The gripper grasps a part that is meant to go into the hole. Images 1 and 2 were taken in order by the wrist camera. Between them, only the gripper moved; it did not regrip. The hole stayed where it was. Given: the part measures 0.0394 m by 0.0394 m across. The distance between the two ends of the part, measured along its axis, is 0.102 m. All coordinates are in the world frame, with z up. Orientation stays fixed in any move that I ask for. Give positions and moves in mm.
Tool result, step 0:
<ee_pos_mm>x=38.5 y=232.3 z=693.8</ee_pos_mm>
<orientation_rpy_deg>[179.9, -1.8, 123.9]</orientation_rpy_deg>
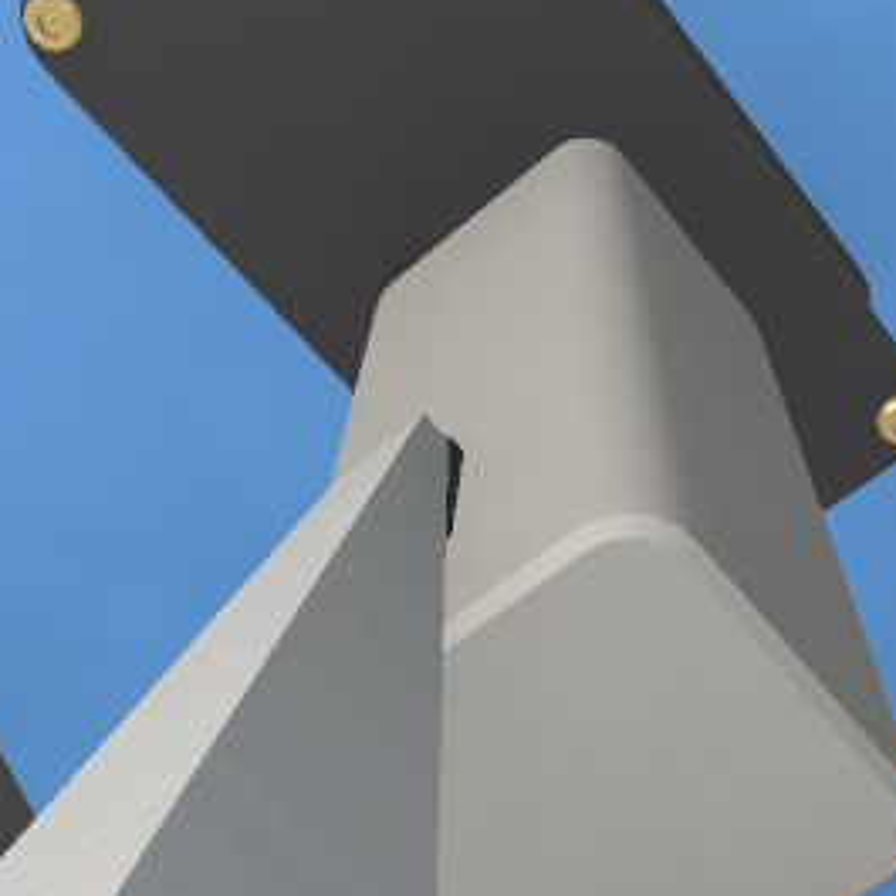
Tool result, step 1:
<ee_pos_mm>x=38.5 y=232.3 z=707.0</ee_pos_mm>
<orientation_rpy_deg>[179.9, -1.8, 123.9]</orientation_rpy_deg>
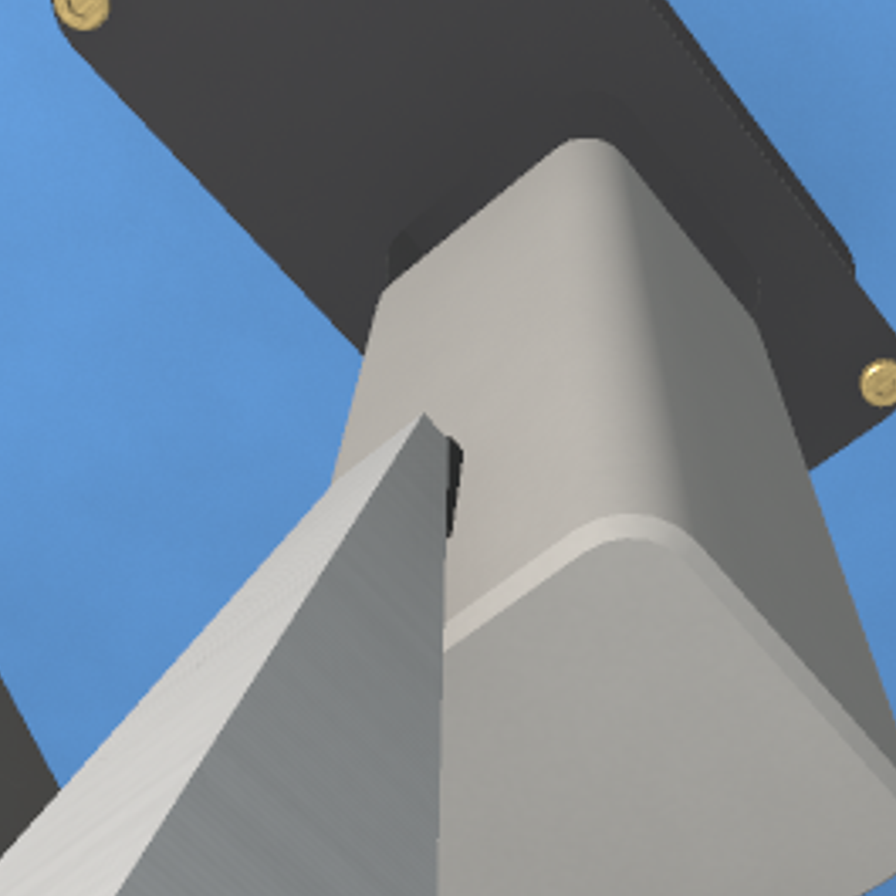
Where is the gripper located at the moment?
x=38.5 y=232.3 z=707.0
